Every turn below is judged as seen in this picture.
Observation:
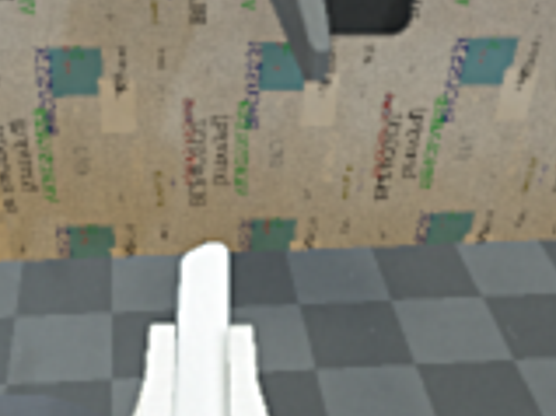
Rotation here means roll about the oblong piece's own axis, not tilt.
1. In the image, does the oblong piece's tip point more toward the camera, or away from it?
Away

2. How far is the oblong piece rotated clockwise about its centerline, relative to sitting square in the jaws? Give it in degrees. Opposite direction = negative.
-31

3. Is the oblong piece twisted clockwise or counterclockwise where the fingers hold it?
Counterclockwise
